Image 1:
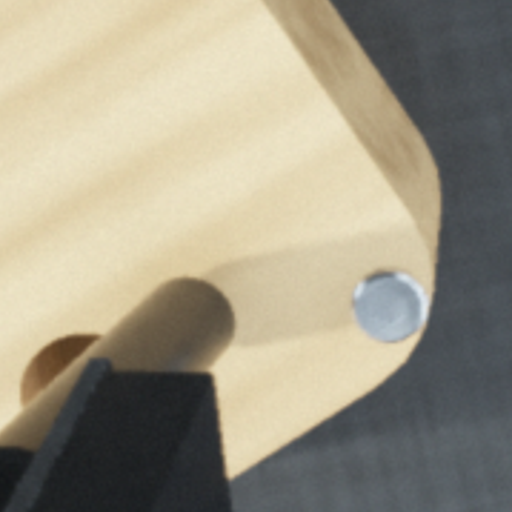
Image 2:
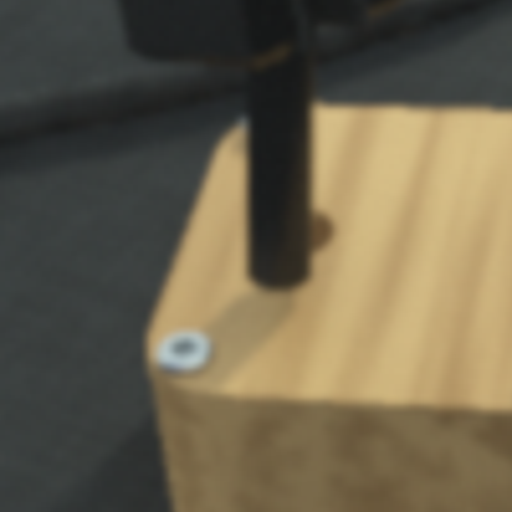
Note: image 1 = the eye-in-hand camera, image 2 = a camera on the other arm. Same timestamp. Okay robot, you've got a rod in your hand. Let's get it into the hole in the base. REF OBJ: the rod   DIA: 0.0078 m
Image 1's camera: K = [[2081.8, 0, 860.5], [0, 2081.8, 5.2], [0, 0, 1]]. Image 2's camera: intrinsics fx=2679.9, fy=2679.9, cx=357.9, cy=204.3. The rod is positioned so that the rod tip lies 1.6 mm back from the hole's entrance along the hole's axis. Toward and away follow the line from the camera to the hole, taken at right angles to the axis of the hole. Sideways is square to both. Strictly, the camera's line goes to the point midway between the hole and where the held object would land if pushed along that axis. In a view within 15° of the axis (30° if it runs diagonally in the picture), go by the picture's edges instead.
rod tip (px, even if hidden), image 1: [190, 319]
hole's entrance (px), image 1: [85, 393]
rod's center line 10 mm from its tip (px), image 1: [151, 359]
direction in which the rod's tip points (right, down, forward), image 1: [-0.02, -0.16, 0.99]
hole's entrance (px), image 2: [291, 232]
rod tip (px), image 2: [279, 278]
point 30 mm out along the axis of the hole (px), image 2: [265, 20]
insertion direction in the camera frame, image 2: [0.09, 0.80, 0.59]
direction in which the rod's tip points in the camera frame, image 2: [-0.02, 0.87, 0.49]
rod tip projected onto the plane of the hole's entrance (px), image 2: [280, 289]
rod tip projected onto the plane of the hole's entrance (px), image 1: [193, 313]
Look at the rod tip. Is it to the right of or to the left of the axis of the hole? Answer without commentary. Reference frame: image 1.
right
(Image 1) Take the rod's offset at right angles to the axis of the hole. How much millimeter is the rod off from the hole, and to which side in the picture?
5 mm to the right
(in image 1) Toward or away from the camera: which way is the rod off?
Toward the camera
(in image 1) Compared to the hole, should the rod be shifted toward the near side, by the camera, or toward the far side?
Toward the far side, 10 mm.
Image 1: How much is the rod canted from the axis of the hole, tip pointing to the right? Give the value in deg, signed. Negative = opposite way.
8
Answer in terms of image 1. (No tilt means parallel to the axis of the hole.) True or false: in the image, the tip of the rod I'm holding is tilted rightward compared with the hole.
True
